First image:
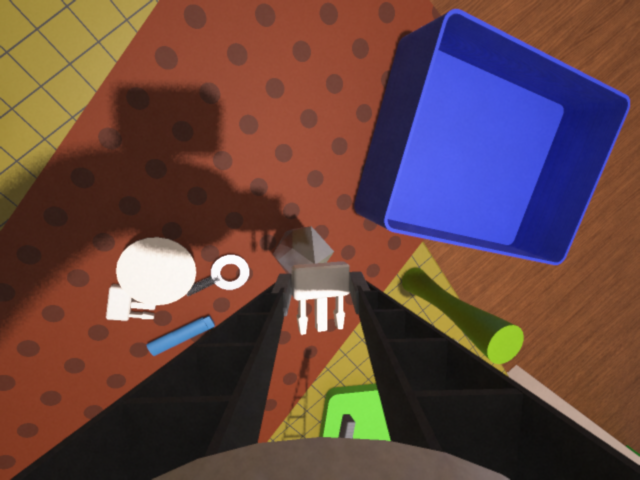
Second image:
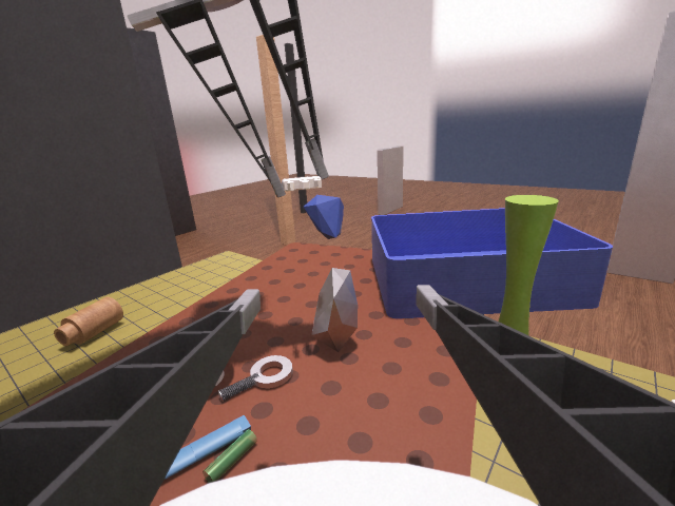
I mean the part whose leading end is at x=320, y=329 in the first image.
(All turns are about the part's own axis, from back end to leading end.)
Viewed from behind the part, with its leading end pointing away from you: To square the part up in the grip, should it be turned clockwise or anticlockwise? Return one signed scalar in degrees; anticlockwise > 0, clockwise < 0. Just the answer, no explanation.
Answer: -16
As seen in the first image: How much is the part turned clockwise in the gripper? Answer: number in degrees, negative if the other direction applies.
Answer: -16
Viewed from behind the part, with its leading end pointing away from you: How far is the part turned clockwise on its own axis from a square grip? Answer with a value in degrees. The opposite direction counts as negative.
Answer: -16
